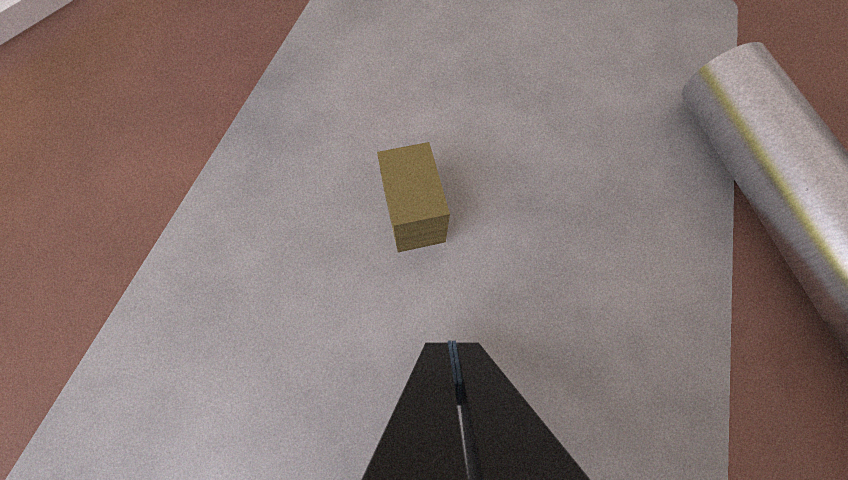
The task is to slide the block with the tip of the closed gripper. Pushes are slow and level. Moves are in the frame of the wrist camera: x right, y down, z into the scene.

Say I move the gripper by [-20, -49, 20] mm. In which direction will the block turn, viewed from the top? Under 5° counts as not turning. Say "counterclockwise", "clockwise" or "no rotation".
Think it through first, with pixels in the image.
The push goes from [451, 350] to [396, 208].
In the image, it goes mostly up.
The center of mass is at [412, 199].
The push's line passes left of the center of mass.
Pushing up, left of the center of mass, turns it clockwise.
Answer: clockwise

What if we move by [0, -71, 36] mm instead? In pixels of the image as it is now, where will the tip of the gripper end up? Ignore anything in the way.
[445, 160]

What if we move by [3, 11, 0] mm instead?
[460, 384]

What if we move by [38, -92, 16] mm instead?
[548, 95]

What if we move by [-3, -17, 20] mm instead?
[439, 292]

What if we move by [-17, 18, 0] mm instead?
[401, 403]
